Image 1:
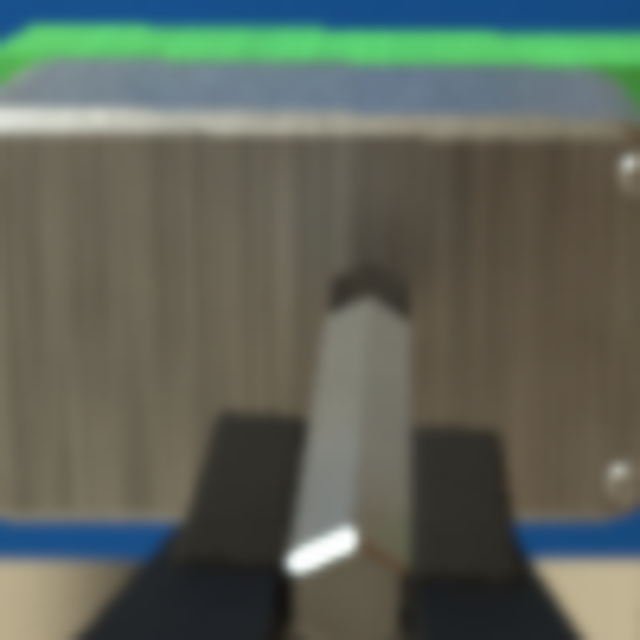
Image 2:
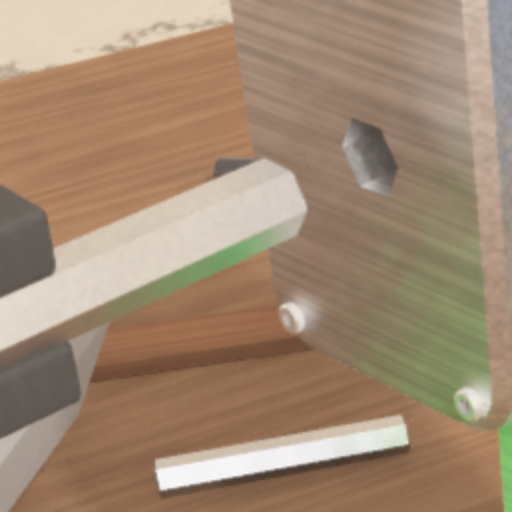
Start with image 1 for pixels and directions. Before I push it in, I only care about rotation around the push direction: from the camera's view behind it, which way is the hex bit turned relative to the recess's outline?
Clockwise
